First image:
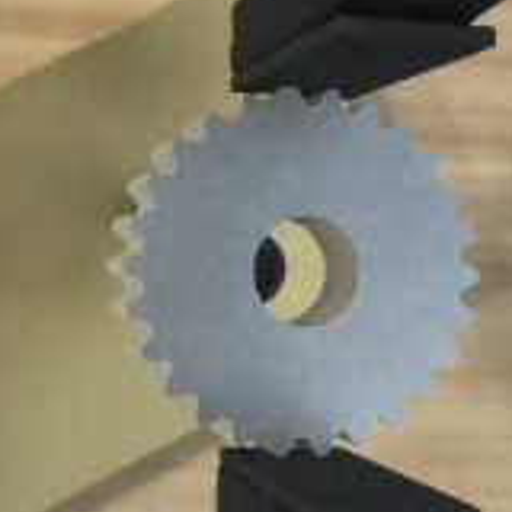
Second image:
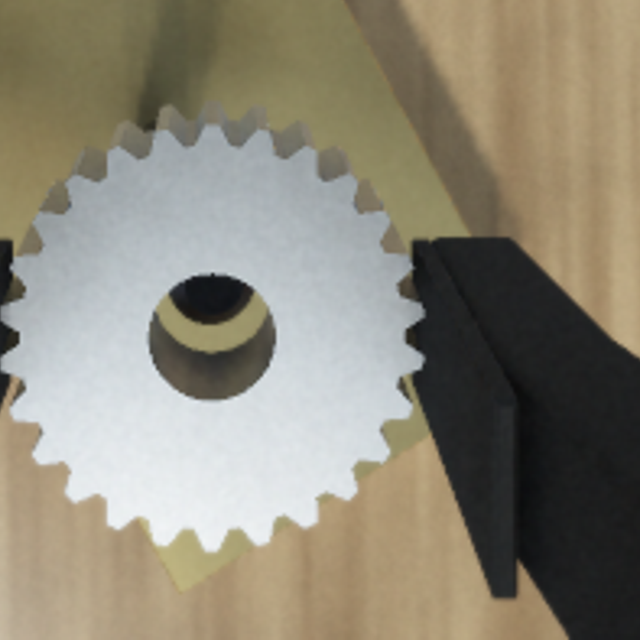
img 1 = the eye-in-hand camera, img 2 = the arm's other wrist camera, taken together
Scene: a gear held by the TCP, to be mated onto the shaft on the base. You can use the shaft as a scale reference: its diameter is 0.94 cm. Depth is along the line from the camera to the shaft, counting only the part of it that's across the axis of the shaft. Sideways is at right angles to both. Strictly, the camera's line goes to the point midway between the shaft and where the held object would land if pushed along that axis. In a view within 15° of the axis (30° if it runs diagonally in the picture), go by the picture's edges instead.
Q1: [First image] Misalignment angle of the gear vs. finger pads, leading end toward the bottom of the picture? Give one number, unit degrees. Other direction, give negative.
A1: 0

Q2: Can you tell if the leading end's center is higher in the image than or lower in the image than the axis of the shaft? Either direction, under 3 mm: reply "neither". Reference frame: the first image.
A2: neither

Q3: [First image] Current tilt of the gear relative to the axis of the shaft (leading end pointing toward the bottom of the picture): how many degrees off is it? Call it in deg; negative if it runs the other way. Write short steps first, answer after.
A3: Leading end at (276, 270)
10 mm back along its center line: (303, 271)
If it were straight, that would be at (302, 284)
The difference has a component of 11.4 px toward the top of the picture
At about 9.65 px/mm, that's 11.4 / 9.65 = 1.2 mm
Its rear end leans asin(1.2 / 10) = 7° that way, so its leading end points toward the bottom of the picture
=> 7
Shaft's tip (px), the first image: (251, 271)
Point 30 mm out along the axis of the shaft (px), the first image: (333, 316)
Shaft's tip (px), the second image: (214, 285)
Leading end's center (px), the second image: (212, 293)
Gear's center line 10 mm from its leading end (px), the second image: (212, 332)
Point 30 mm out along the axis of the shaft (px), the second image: (263, 412)
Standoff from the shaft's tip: 6.0 mm
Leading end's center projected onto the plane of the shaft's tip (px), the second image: (204, 273)
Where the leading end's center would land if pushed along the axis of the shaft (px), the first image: (262, 263)
